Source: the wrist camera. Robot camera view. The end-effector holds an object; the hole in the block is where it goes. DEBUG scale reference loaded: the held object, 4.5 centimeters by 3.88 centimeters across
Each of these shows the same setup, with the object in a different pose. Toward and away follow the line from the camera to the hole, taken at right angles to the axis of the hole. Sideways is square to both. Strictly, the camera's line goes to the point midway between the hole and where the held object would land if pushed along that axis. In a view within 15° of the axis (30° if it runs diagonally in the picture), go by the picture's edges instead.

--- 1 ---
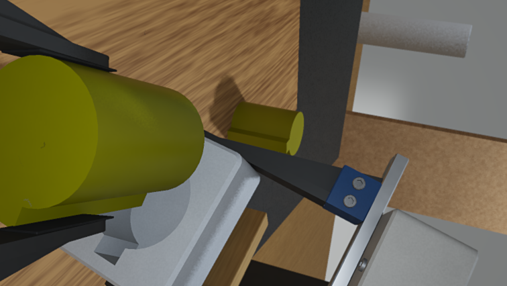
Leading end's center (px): (157, 139)
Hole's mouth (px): (142, 196)

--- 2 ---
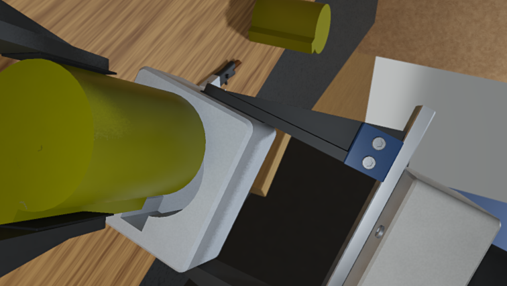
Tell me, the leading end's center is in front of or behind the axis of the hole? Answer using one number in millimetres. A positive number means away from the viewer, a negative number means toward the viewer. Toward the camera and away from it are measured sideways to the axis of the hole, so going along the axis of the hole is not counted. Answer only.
-2.9
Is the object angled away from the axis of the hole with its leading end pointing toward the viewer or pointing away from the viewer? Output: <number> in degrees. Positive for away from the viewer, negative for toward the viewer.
0
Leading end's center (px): (159, 143)
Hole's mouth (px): (157, 165)

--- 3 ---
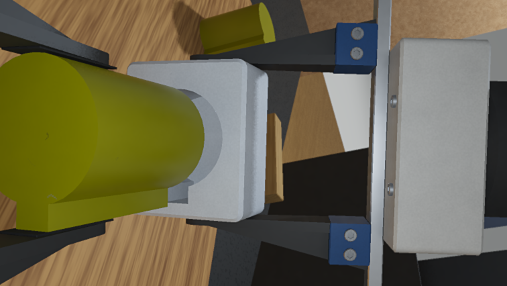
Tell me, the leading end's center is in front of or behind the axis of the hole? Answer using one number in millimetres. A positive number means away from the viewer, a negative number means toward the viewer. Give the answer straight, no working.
0.0
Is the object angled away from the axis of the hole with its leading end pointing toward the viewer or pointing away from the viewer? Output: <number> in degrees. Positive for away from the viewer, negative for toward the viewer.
0
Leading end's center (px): (157, 137)
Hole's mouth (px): (177, 138)

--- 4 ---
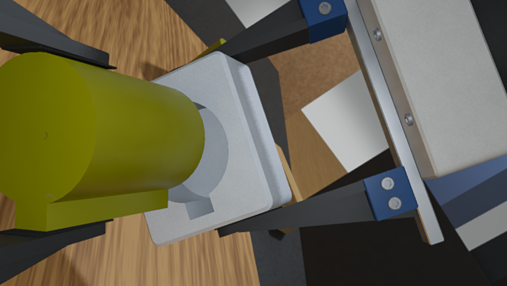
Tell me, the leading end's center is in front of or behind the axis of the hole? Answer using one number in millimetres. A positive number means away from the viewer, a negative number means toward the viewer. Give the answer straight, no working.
5.1
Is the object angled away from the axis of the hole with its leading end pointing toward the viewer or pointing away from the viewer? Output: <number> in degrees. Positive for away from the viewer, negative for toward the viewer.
0
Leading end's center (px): (158, 138)
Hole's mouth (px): (181, 151)

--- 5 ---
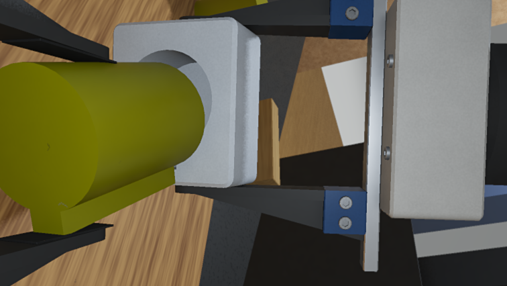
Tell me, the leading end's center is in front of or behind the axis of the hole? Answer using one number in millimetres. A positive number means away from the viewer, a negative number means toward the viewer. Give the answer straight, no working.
-2.5
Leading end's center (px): (157, 115)
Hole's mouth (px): (165, 101)
